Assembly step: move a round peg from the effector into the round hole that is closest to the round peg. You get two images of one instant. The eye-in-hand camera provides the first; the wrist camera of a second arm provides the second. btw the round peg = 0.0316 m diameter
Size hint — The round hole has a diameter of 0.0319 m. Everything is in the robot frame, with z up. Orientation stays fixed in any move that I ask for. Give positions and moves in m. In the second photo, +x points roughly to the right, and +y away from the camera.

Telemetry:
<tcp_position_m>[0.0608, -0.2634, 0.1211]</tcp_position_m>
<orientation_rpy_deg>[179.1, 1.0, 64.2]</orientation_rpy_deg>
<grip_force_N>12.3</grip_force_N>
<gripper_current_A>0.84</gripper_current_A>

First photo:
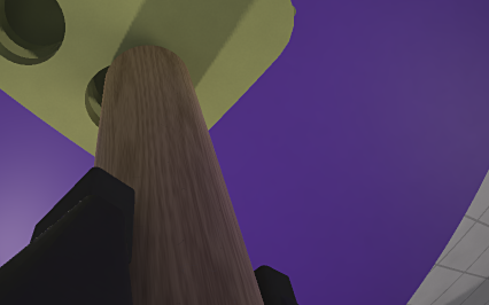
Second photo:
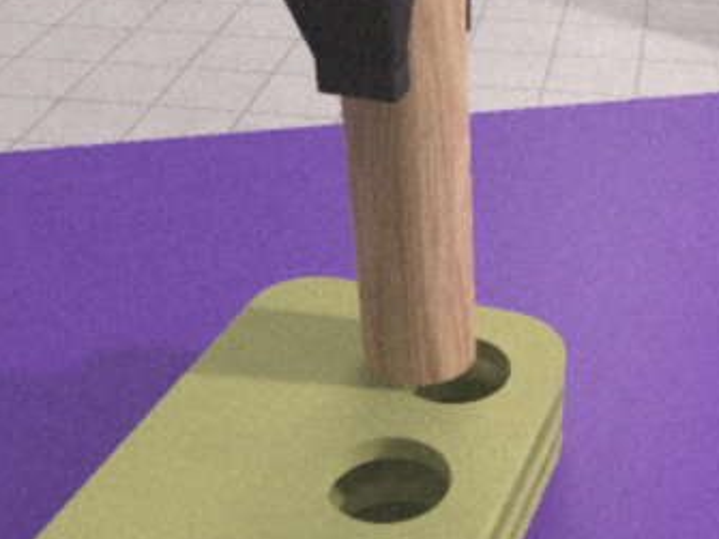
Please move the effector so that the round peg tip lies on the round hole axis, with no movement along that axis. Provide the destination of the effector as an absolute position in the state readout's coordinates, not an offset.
[0.0700, -0.2694, 0.1211]
